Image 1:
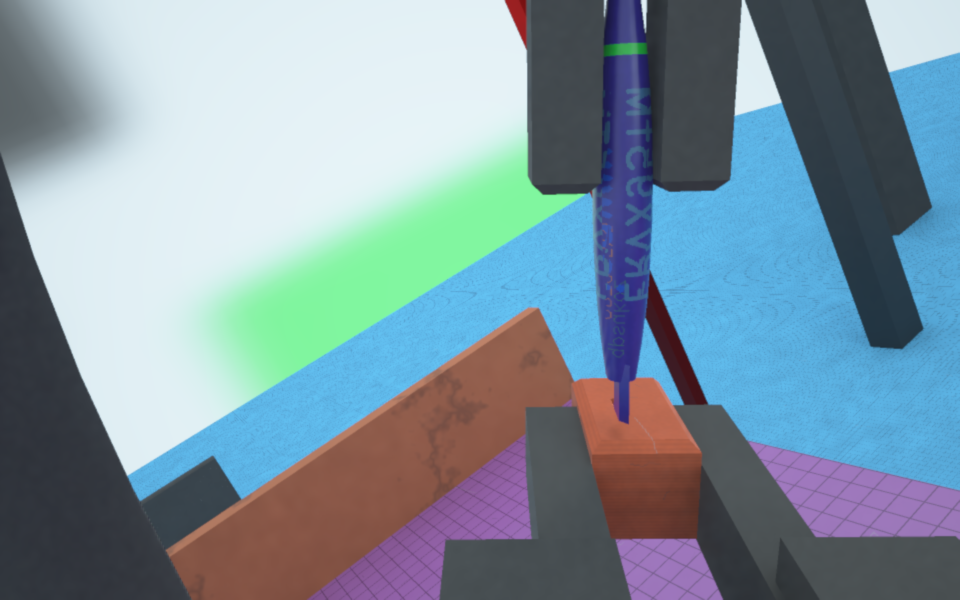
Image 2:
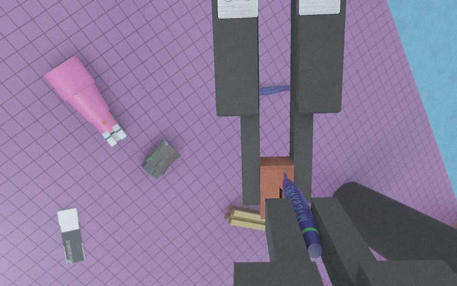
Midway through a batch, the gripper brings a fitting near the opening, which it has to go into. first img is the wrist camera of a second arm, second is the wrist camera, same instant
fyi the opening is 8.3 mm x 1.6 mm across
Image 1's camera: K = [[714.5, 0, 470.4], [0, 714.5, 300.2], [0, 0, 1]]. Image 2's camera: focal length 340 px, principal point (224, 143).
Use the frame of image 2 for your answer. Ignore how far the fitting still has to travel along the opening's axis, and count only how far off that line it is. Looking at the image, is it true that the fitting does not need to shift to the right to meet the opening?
Yes
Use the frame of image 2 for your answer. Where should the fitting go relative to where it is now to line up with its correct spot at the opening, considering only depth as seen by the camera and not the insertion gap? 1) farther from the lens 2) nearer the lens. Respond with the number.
1
